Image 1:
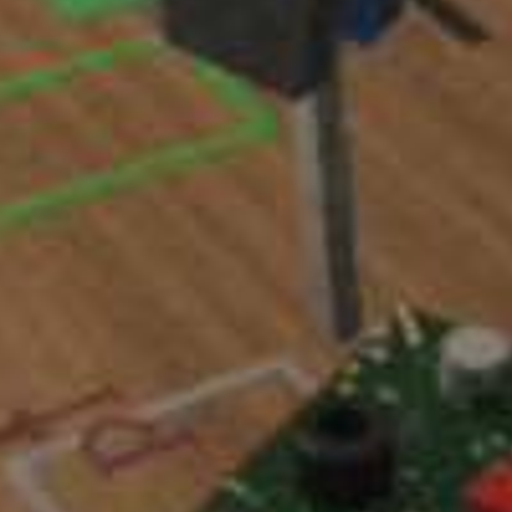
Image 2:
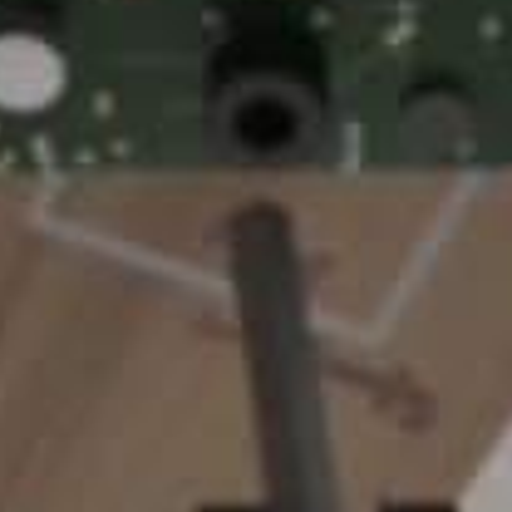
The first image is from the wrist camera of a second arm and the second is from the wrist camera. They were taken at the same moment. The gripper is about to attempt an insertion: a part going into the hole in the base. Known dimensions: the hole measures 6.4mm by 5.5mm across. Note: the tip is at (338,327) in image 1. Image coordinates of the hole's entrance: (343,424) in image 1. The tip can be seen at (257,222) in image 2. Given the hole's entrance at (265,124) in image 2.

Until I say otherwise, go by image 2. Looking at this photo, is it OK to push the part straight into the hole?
Not yet. Tilt the part's back end 7 degrees to the left, pivoting on its tip. Roll it 5 degrees anticlockwise, as seen from its back end. Move the part 1.1 mm nearer to the camera. Then push it straight in.
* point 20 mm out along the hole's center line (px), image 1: (345,275)
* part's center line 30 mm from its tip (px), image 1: (319,102)
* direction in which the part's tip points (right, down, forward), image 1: [0.02, 0.69, 0.72]
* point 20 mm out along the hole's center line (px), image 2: (261,270)
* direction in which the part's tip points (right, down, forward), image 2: [-0.14, -0.55, 0.82]
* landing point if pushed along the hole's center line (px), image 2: (260,134)
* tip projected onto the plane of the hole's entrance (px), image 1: (337,418)

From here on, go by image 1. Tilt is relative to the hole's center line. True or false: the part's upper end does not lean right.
true

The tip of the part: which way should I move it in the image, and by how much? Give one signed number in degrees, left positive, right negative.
4°
